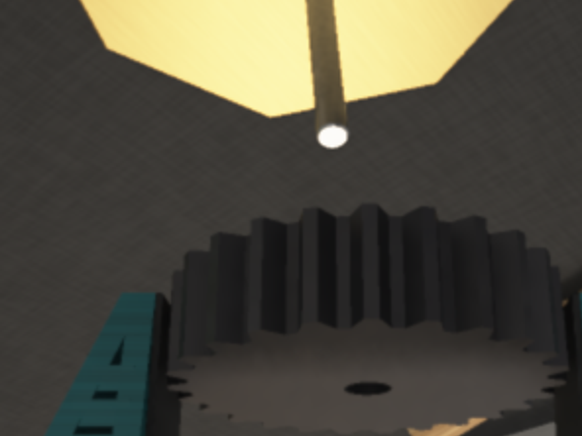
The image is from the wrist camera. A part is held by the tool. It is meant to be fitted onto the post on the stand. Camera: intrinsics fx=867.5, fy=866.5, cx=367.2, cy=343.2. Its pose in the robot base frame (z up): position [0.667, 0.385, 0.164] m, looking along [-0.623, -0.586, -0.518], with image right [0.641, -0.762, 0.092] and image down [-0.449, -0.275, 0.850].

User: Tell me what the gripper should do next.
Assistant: Tilt the part's tail end 5° to the right and 12° toward the viewer, pivoting on its leading end. Shift the part 2 mm to the left and 9 mm away from the viewer. Then slide it straight on.
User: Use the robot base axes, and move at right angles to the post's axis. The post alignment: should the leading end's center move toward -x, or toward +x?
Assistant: -x
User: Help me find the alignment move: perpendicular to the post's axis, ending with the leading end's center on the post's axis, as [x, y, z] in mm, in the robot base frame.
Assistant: [-8.2, -4.4, 0.0]
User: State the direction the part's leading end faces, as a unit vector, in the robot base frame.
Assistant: [0.21, 0.08, -0.97]
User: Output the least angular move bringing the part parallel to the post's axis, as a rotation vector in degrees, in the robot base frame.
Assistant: [-5, 12, 0]
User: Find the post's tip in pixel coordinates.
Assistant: [332, 137]
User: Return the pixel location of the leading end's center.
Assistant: [366, 294]
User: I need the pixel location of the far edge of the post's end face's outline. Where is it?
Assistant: [334, 146]
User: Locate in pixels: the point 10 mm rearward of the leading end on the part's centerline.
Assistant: [367, 370]
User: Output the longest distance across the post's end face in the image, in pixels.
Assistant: 27
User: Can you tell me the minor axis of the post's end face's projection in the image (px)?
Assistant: 20
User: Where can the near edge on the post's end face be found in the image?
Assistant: [331, 127]
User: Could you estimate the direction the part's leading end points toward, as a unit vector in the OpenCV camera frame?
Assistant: [-0.02, -0.94, 0.33]
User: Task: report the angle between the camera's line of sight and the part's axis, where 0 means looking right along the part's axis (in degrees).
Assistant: 68
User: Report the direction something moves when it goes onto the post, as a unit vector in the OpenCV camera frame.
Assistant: [-0.09, -0.85, 0.52]
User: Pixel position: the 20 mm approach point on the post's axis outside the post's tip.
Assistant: [342, 237]
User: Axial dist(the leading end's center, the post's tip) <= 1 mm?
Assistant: no
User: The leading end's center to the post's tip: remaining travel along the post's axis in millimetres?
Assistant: 36 mm
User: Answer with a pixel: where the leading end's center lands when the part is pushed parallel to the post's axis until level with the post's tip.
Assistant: [343, 91]
